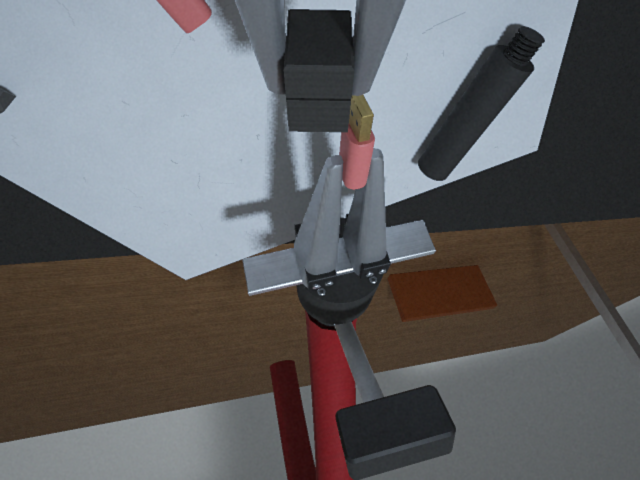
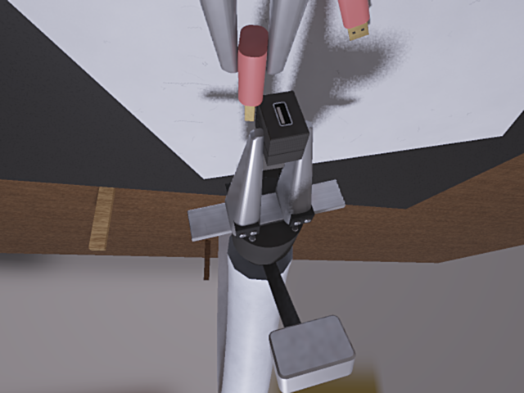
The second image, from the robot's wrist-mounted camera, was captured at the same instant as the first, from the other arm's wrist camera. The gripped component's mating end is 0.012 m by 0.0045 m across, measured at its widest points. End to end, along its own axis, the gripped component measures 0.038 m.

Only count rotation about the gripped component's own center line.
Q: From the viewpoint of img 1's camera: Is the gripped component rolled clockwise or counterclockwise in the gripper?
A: Counterclockwise
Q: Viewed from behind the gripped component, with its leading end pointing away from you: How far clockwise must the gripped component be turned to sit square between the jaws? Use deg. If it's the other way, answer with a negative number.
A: -3.4
